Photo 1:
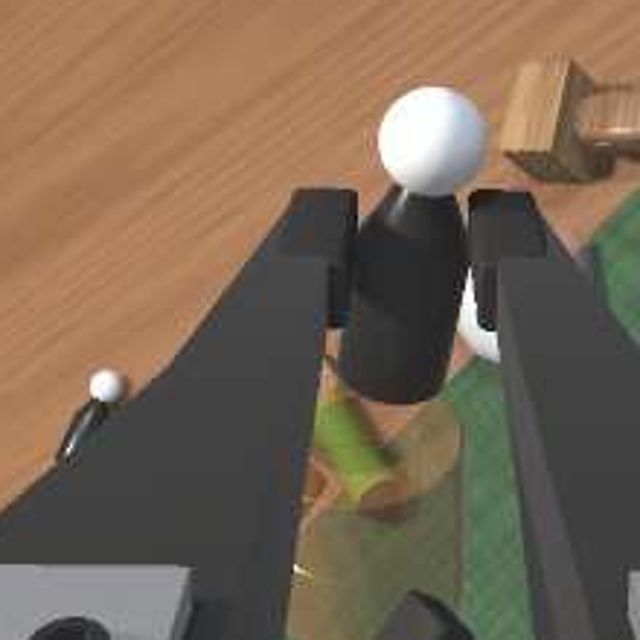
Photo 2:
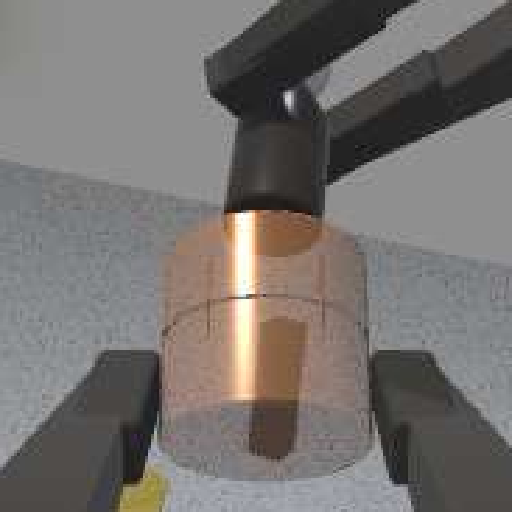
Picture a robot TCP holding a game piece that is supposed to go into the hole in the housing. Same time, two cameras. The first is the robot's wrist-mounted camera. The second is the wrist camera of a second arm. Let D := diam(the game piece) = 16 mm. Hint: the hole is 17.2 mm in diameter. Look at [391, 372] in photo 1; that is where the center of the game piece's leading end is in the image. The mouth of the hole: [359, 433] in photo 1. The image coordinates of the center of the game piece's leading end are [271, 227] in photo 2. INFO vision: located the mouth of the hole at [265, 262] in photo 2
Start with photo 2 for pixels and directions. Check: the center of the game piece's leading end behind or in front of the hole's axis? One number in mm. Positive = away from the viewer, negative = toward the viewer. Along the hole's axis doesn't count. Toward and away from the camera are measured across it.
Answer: 5

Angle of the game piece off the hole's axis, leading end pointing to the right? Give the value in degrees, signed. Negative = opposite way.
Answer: -6

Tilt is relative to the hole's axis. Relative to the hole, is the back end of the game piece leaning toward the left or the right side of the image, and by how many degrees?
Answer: Toward the right side, 6 degrees

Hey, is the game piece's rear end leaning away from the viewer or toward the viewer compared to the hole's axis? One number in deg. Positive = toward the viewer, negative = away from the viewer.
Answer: -8

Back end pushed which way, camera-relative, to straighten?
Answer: Toward the camera.

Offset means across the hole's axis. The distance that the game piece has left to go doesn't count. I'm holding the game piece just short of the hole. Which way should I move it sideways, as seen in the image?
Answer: Left.

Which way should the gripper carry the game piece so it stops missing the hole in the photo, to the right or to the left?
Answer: It should carry it to the left.
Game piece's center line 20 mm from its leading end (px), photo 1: [412, 254]
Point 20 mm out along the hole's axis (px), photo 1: [355, 319]
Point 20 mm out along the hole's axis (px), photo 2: [265, 153]
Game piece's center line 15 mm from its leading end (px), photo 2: [280, 158]
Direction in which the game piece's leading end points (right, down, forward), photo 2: [-0.10, 0.80, -0.59]
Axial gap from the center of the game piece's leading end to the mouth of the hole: 9 mm
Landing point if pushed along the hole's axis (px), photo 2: [271, 279]
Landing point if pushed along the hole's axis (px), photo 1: [392, 423]
